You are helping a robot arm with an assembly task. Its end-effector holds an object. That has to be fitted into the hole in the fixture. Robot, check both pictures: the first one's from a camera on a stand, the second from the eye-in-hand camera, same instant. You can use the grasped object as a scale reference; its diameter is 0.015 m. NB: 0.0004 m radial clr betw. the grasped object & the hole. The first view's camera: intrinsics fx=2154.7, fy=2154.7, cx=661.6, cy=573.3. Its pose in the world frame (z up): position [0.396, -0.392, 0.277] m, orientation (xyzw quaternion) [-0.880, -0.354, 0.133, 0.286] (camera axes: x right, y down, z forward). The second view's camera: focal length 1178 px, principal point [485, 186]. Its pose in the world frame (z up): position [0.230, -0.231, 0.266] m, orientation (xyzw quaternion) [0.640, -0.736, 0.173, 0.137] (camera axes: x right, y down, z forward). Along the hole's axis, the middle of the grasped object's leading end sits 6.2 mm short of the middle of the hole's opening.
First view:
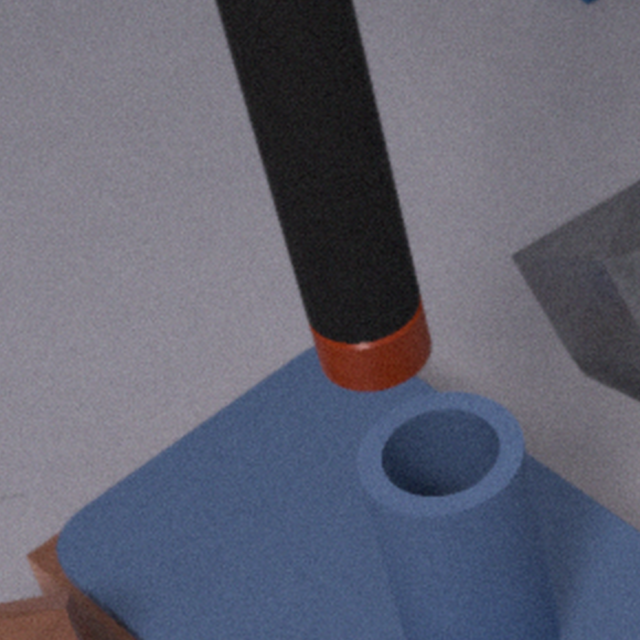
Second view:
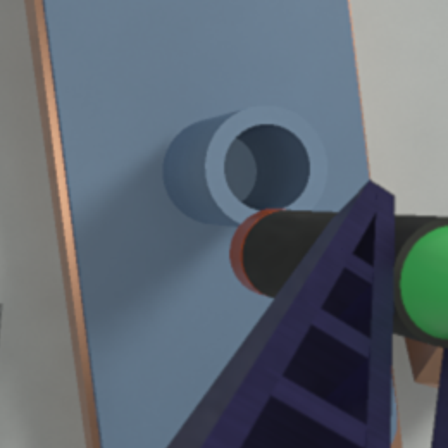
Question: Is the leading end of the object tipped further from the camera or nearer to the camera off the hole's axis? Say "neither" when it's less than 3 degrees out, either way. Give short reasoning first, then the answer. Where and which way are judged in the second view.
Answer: Leading end at [271, 252]
50 mm back along its center line: [370, 268]
If it were straight, that would be at [370, 268]
The difference has a component of 0.0 px nearer to the camera
At about 6.99 px/mm, that's 0.0 / 6.99 = 0.0 mm
Its back end leans asin(0.0 / 50) = 0° that way
=> neither
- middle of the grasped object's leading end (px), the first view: [377, 356]
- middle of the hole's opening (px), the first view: [440, 452]
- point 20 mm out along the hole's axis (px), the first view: [414, 342]
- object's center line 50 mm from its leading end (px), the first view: [296, 47]
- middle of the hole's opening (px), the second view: [267, 167]
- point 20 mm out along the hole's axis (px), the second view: [300, 165]
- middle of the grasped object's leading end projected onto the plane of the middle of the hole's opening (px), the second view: [261, 250]
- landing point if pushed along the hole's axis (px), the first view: [385, 389]
